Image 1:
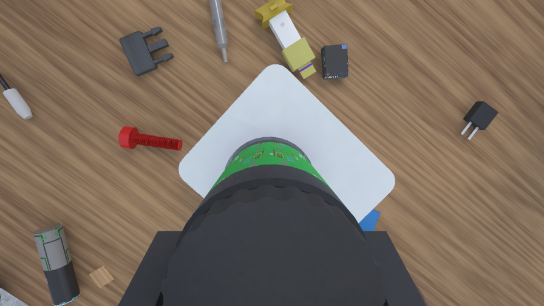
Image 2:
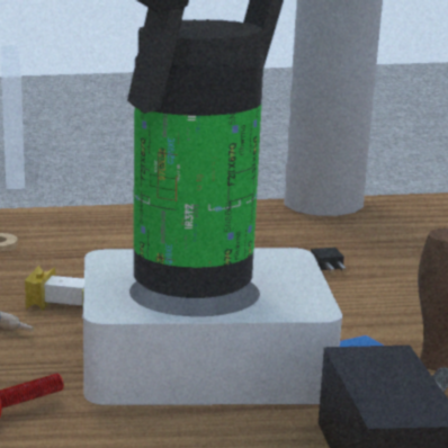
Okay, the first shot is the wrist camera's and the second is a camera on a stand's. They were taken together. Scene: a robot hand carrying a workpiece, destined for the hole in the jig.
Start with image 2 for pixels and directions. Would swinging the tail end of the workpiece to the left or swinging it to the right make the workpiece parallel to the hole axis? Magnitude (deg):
0 degrees

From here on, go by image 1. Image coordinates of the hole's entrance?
(269, 182)

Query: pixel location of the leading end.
(269, 182)

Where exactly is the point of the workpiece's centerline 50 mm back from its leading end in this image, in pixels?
(270, 205)

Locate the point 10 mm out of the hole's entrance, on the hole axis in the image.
(269, 186)

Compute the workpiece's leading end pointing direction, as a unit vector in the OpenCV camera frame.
[-0.02, -0.15, 0.99]

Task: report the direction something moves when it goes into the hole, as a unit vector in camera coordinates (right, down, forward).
[-0.01, -0.15, 0.99]

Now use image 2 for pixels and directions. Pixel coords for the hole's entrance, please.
(194, 291)

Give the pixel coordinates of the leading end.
(192, 277)

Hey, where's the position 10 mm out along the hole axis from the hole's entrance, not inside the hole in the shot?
(194, 274)

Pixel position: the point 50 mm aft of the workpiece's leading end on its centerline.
(195, 187)

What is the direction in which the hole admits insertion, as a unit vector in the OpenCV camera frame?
[0.02, 0.91, 0.41]

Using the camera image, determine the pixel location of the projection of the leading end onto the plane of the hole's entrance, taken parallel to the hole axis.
(192, 290)

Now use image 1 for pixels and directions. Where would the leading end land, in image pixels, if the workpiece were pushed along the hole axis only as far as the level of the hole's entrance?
(269, 180)

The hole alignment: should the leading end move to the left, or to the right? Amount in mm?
0 mm

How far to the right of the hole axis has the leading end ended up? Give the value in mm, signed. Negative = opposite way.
0
